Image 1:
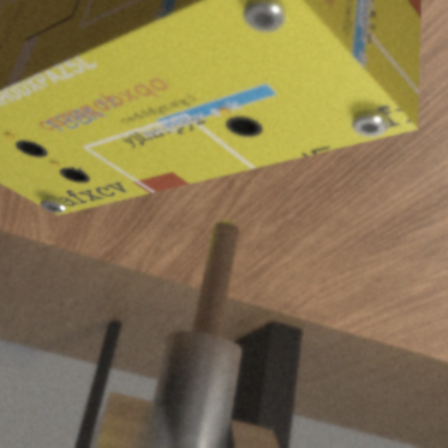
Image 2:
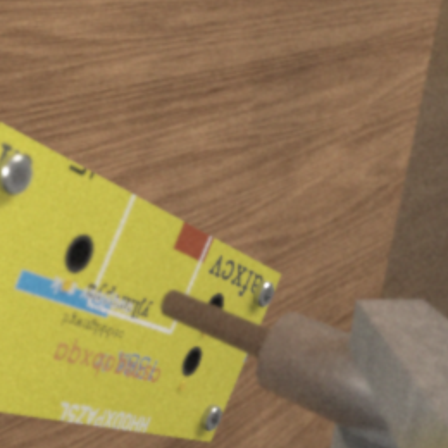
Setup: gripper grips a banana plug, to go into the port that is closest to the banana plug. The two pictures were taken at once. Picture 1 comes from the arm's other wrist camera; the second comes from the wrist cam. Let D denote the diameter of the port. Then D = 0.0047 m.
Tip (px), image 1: (227, 224)
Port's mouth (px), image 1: (244, 126)
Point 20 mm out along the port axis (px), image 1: (223, 235)
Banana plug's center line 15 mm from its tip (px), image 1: (208, 322)
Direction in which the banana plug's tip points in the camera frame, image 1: [0.16, -0.82, 0.55]
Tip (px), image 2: (166, 301)
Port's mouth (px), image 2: (79, 253)
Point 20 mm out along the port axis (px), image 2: (181, 297)
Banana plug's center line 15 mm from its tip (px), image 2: (259, 341)
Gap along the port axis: 19.0 mm
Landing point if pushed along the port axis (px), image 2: (70, 259)
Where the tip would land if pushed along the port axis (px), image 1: (246, 120)

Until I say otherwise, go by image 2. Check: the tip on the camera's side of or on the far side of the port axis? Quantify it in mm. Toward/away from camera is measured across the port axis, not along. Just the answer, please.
1.6 mm to the camera's side

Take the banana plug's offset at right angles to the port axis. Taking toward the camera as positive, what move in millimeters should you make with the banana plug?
-1.6 mm
